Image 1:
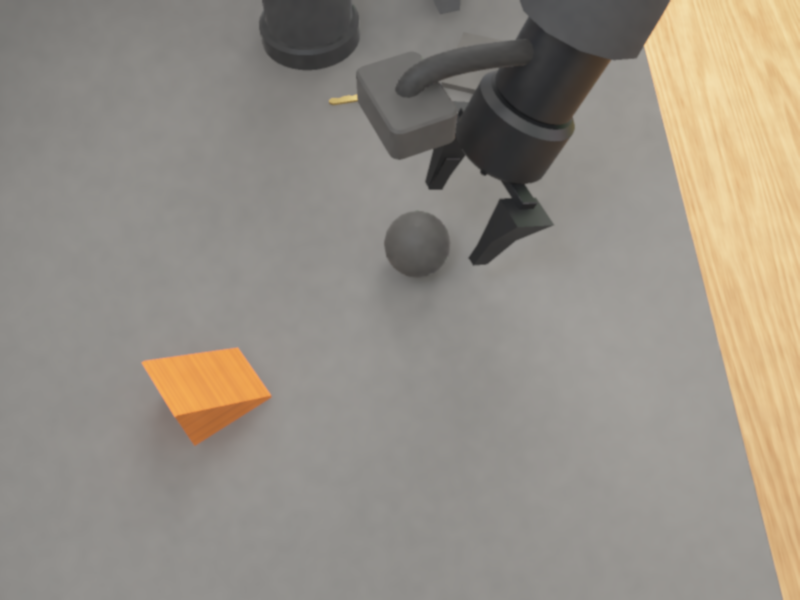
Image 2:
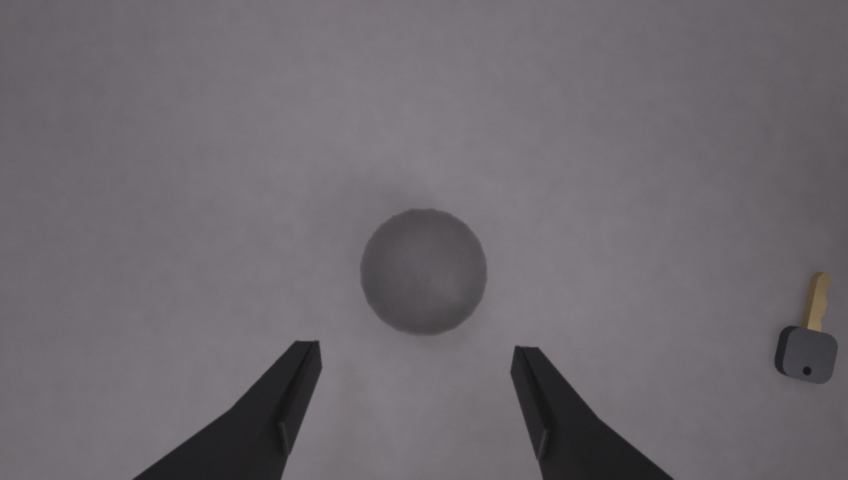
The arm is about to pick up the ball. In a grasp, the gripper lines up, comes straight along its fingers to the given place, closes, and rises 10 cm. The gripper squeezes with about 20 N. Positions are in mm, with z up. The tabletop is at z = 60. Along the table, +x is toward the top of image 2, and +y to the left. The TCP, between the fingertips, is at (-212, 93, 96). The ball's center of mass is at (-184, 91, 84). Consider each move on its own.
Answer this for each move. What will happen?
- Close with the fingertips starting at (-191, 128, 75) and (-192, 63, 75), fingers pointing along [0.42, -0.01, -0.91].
It's held firmly, and lifts cleanly.
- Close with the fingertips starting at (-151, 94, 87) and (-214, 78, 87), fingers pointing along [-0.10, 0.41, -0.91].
It's held firmly, and lifts cleanly.
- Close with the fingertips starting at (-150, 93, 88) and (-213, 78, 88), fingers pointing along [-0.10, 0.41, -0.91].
It's held firmly, and lifts cleanly.
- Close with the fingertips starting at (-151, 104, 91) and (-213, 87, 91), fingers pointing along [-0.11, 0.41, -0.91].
It's held firmly, and lifts cleanly.
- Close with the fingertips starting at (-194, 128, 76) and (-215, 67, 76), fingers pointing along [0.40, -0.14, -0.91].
It slips out as the fingers close.
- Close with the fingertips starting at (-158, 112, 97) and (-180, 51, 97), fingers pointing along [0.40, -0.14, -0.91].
It slips out of the fingers as they lift.
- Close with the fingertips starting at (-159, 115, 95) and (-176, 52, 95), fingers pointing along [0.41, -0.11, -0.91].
It slips out of the fingers as they lift.
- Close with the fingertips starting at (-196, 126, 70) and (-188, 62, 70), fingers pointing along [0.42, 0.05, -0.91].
It's held firmly, and lifts cleanly.
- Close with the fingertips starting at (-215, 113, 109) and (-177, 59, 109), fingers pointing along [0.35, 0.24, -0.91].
The fingers miss it, and close on air.
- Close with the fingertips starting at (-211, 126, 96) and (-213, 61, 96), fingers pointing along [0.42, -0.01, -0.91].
The fingers miss it, and close on air.
